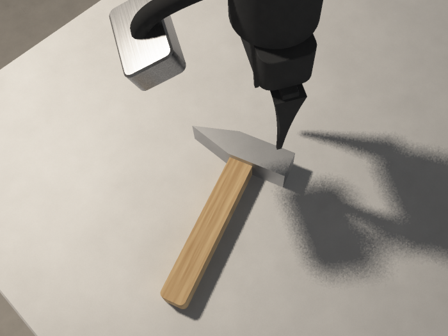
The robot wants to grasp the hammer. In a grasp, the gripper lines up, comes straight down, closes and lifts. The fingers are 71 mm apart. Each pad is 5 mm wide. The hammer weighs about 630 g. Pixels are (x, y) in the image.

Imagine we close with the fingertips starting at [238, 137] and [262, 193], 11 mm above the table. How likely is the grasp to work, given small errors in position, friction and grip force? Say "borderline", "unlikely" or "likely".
borderline
